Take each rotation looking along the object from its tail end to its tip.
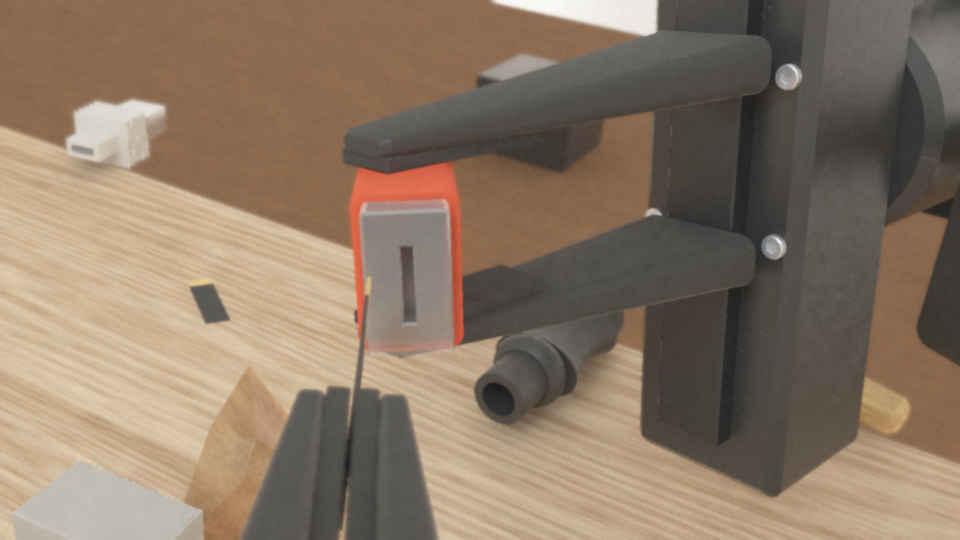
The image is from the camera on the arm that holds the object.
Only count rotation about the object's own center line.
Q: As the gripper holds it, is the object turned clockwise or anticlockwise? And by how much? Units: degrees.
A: 0°
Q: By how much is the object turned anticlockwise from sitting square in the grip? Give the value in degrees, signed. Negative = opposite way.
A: 0
